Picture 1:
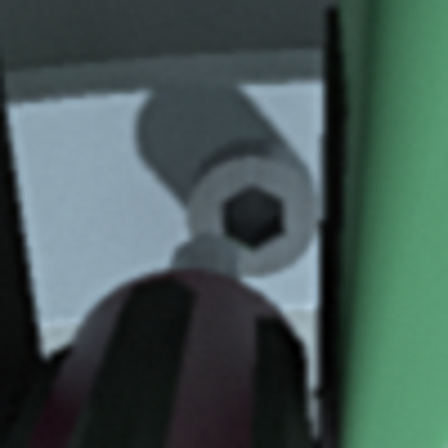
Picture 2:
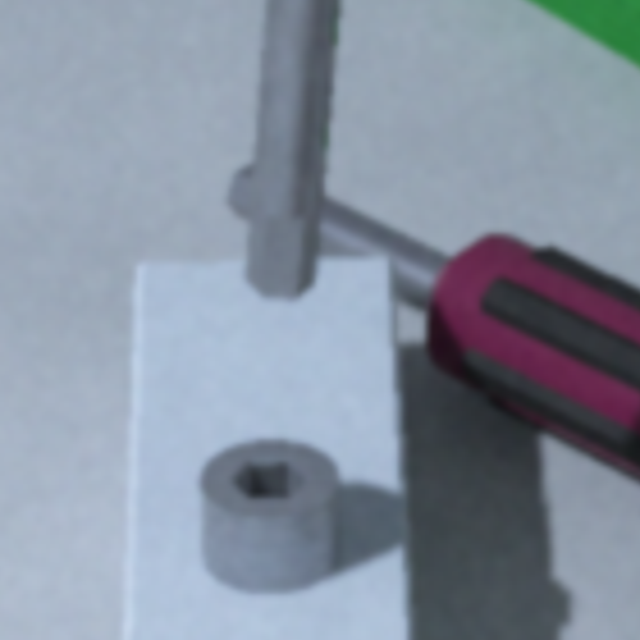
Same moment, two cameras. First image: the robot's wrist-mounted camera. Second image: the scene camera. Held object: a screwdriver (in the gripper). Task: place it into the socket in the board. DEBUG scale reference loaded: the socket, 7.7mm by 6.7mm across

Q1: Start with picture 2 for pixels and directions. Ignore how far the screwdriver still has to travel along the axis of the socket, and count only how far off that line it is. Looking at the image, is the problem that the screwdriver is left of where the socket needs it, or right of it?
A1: It's right of it.

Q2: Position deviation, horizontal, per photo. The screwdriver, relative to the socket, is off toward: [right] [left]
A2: Right

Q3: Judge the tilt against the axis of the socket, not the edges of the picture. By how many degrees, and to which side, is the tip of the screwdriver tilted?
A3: 5° to the left

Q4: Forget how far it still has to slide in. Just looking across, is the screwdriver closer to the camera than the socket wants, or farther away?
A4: farther away
